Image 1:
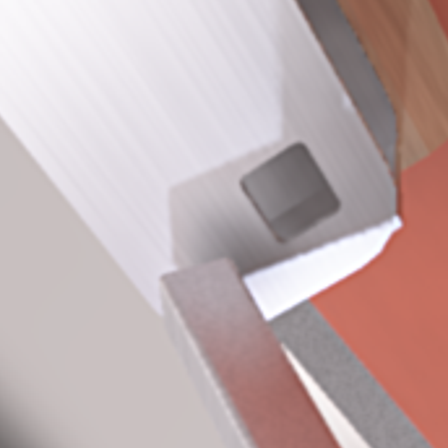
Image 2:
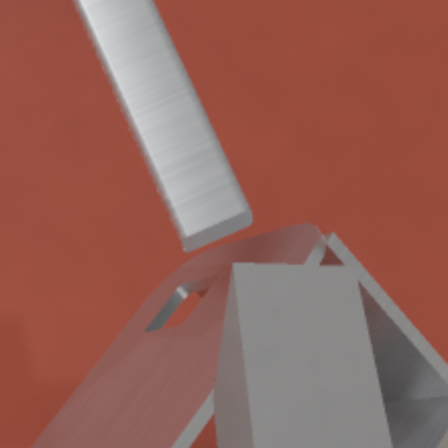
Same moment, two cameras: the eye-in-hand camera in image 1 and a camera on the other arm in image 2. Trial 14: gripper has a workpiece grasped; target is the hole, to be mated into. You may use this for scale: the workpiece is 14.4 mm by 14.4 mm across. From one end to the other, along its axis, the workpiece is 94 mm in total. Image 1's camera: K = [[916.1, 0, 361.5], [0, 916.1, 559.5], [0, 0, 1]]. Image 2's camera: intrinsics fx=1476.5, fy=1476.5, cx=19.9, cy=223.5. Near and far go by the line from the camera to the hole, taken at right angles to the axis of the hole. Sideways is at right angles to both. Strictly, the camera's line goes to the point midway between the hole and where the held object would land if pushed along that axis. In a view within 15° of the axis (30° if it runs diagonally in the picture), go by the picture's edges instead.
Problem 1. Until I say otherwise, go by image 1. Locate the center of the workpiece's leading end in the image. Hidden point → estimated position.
(198, 296)
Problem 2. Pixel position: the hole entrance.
(290, 194)
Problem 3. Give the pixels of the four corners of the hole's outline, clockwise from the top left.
(235, 180), (301, 137), (344, 208), (280, 247)
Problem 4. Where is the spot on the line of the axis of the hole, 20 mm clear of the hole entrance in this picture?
(280, 236)
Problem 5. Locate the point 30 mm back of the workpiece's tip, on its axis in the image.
(260, 410)
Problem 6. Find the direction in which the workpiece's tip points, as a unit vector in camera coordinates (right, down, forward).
[-0.44, -0.78, 0.44]
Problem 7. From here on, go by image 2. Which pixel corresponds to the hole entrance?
(181, 304)
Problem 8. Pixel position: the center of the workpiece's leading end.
(217, 231)
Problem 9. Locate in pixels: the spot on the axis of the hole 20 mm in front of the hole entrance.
(118, 234)
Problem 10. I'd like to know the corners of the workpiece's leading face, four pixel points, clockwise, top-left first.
(180, 239), (251, 208), (252, 224), (185, 253)
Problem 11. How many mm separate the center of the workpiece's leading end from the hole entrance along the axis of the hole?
12 mm
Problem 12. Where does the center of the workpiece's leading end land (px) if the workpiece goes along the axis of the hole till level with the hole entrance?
(256, 275)
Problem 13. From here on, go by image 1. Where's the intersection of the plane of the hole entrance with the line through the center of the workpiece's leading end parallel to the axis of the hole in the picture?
(208, 270)
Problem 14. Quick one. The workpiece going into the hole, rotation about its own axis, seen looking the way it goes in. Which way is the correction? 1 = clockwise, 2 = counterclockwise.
2
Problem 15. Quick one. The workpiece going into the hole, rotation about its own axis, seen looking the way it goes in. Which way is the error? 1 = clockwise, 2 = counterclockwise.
1
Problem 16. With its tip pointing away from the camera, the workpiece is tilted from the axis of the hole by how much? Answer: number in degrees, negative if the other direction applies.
-7
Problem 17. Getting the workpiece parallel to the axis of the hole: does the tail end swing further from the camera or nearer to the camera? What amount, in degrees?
nearer, 7°
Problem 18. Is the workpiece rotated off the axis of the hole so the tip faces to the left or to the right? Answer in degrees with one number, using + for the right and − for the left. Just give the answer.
-33
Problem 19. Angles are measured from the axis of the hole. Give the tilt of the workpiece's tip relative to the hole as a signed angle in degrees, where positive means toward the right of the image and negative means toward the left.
-33°
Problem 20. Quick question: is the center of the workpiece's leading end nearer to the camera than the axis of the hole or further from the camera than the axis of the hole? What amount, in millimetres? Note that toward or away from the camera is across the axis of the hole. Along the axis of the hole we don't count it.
further, 20 mm
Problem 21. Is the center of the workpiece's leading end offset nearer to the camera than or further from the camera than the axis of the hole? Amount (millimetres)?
further, 20 mm
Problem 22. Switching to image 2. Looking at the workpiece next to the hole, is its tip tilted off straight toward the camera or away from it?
Its tip is tilted off toward the camera.
